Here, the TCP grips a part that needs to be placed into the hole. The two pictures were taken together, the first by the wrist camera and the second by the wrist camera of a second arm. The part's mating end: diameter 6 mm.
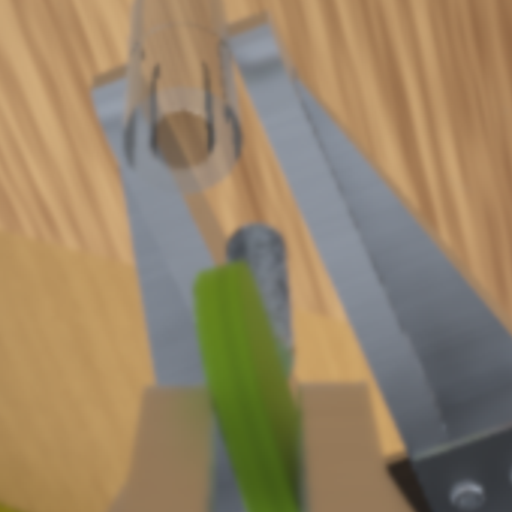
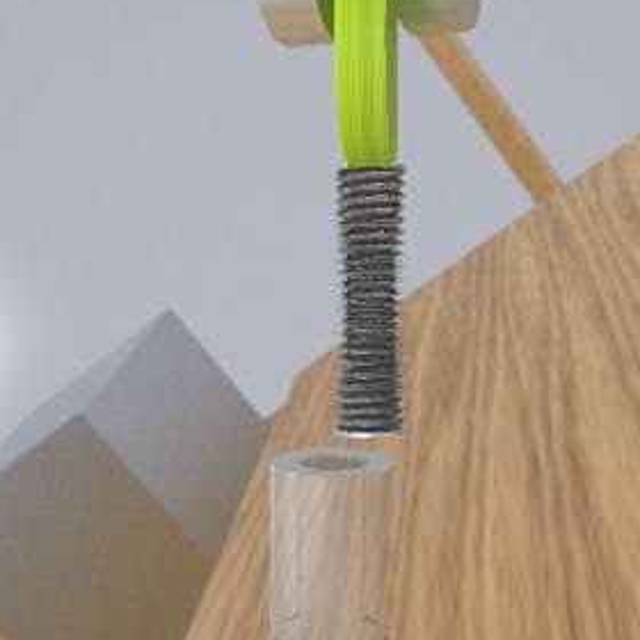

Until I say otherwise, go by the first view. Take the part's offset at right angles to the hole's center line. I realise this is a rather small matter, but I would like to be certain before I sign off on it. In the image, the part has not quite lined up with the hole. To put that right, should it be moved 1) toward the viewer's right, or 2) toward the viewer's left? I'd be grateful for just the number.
2

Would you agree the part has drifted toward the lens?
No

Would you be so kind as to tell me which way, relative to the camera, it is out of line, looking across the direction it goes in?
Away from the camera

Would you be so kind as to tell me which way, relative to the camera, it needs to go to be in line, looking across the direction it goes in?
Toward the camera

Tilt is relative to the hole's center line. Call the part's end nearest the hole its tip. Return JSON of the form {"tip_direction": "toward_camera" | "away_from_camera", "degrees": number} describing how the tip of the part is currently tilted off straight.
{"tip_direction": "away_from_camera", "degrees": 5}

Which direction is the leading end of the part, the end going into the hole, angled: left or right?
right

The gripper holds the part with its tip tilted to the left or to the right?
The tip is tilted to the right.
